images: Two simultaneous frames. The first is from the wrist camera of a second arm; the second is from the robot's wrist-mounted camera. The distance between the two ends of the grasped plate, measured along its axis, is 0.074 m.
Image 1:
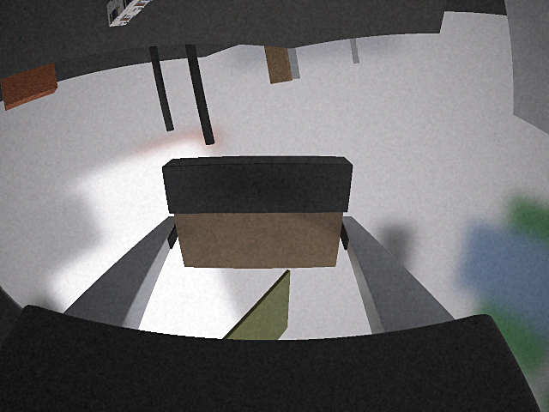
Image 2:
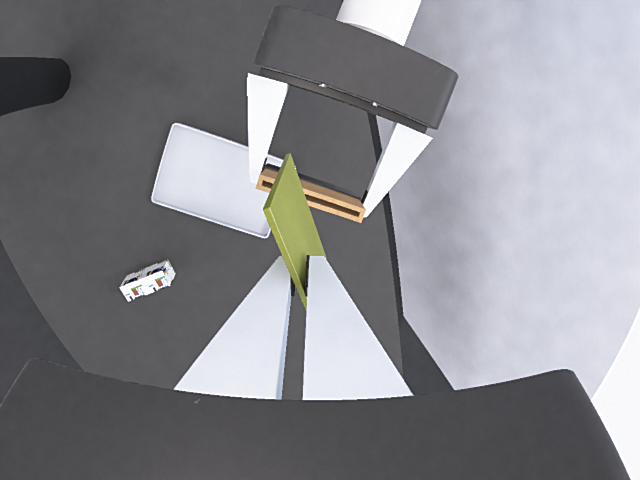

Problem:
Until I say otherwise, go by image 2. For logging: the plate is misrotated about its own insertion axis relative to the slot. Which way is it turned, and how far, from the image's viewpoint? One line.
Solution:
clockwise 54 degrees
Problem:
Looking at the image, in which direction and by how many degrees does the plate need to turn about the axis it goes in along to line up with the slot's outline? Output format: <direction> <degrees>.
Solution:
counterclockwise 54
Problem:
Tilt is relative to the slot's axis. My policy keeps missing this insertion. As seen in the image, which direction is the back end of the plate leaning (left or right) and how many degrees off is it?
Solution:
Left, 3 degrees
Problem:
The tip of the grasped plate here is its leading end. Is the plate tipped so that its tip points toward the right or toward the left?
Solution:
Its tip points toward the right.
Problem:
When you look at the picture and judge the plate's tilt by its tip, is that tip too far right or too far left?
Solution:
The tip is too far right.
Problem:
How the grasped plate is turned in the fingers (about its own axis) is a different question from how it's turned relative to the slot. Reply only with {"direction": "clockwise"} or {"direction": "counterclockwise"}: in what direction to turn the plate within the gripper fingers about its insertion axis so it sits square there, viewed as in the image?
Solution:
{"direction": "clockwise"}
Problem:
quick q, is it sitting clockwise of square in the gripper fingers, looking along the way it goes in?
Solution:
no
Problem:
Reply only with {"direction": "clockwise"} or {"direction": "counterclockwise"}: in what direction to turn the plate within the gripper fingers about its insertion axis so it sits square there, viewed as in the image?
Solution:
{"direction": "clockwise"}
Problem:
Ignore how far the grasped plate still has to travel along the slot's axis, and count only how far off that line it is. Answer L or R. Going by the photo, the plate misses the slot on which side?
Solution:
L
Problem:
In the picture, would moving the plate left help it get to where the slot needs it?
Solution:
No
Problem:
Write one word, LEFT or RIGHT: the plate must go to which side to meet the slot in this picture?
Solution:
RIGHT
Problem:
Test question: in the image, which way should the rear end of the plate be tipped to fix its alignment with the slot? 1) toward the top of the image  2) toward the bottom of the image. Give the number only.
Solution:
1
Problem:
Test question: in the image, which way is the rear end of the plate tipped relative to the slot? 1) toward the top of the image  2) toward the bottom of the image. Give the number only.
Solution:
2
